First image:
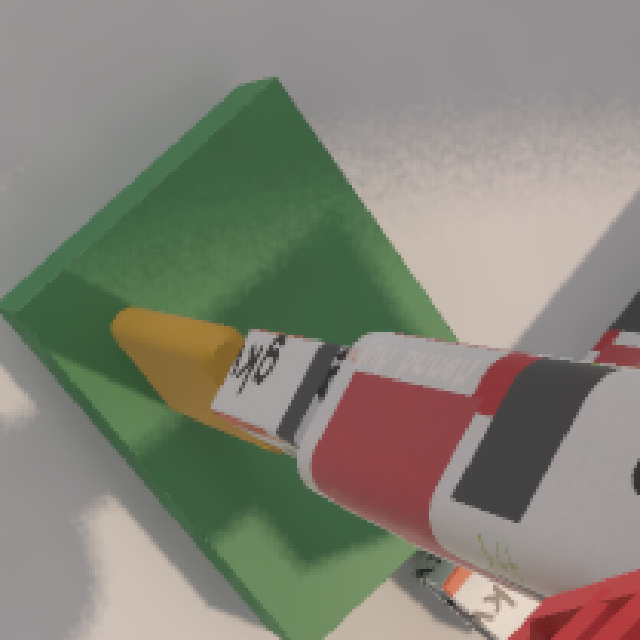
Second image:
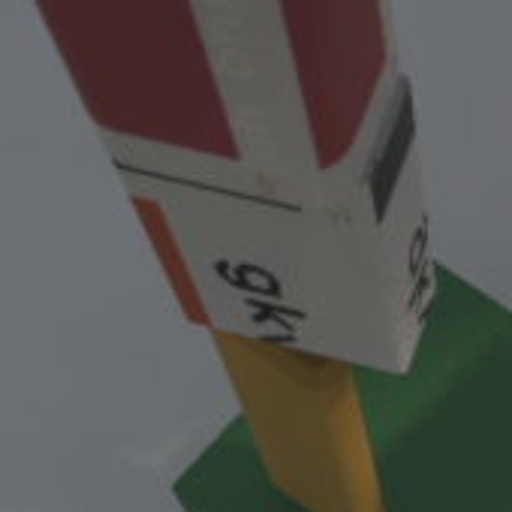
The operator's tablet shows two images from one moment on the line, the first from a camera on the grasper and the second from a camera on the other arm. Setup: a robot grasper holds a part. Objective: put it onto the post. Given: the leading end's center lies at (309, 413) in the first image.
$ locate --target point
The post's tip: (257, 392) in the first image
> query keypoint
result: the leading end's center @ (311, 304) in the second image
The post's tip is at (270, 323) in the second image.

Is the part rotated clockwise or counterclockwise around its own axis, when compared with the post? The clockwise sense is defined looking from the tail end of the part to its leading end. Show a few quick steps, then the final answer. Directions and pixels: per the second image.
Across its leading end, its midline runs from (203, 277) to (422, 331)
Matched to the post, that would run from (224, 245) to (401, 365)
So it's rolled about 21° counterclockwise
Final answer: Counterclockwise
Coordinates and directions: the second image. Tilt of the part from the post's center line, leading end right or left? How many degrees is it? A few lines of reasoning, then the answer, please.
Leading end at (311, 304)
20 mm back along its center line: (260, 130)
If it were straight, that would be at (266, 132)
The difference has a component of 4.8 px left
At about 13.62 px/mm, that's 4.8 / 13.62 = 0.4 mm
Its tail end leans asin(0.4 / 20) = 1° that way, so its leading end points right
Final answer: Right, 1°
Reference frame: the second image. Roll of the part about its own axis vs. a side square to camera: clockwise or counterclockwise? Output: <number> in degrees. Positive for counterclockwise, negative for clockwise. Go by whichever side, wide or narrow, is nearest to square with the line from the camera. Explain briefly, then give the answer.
Across its leading end, its midline runs from (203, 277) to (422, 331)
Square to the camera, that would run from (198, 333) to (423, 275)
So it's rolled about 33° clockwise
Final answer: -33
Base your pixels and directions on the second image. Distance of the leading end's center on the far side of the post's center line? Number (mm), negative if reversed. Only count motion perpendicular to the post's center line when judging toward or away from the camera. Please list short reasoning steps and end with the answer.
The second image: leading end at (311, 304), post at (270, 323)
The first image: leading end at (309, 413), post at (257, 392)
Let g be the gap along the axis, d the offset away from the second image's camera, and s the offset to the right in the second image
s ≈ 4.1 mm
In the second image it looks 0.6 mm out along the axis: 0.6 g + 0.8 d - 0.02 s = 0.6
In the first image it looks 0.4 mm across the axis (down is positive): -0.92 d - 0.39 s = 0.4
Solving: g = 4.0 mm, d = -2.2 mm
Final answer: -2.2
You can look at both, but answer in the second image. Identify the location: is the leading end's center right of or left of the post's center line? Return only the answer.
Right
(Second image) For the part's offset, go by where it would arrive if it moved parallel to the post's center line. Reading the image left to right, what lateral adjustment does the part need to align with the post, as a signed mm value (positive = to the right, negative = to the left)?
-4.1 mm
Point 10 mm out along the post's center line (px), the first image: (294, 404)
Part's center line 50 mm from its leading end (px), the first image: (581, 498)
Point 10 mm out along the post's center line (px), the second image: (247, 252)
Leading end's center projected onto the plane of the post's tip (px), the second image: (319, 332)
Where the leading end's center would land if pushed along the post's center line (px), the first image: (293, 408)
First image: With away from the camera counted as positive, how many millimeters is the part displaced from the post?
4.7 mm
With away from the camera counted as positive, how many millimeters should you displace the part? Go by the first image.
-4.7 mm
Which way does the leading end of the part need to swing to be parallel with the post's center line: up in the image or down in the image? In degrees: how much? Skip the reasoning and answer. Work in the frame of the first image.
0°
